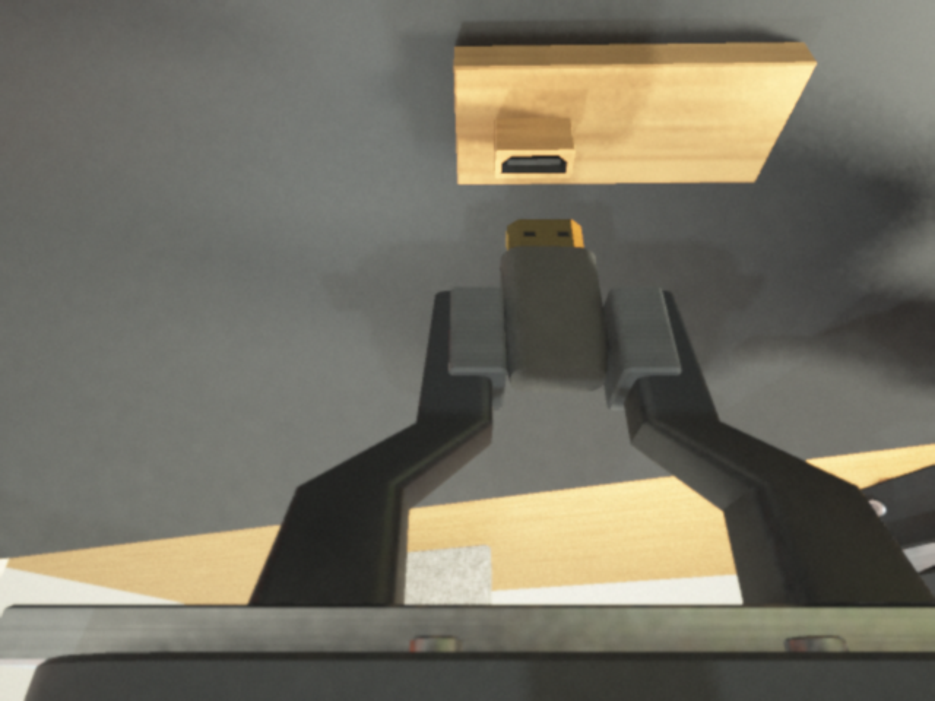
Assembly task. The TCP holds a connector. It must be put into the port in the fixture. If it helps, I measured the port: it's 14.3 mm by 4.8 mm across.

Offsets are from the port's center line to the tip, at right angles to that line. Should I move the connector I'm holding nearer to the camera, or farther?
I should move it farther.
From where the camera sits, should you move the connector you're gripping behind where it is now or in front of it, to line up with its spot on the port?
Behind
